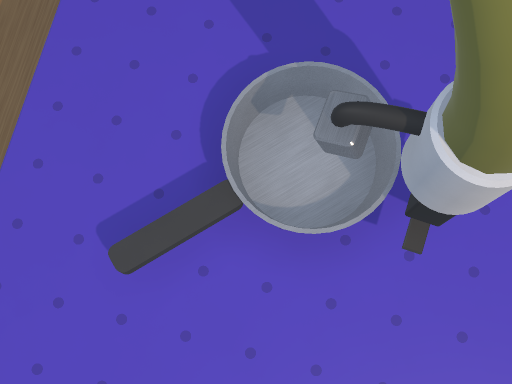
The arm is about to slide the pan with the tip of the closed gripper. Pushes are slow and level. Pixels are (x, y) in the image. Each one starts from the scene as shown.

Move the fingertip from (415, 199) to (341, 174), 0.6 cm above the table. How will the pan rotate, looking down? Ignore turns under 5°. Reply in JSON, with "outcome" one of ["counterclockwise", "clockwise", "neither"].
{"outcome": "neither"}

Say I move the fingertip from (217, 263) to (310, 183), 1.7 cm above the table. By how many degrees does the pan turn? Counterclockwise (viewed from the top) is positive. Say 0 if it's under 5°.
18

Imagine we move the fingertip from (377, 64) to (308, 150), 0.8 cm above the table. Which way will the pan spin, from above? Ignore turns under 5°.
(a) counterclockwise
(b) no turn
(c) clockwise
b

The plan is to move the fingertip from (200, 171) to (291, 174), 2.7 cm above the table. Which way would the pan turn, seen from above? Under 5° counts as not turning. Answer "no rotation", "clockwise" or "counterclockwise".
counterclockwise

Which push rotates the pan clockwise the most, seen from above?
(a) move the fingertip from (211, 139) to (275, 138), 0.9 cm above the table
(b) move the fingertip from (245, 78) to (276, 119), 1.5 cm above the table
(a)
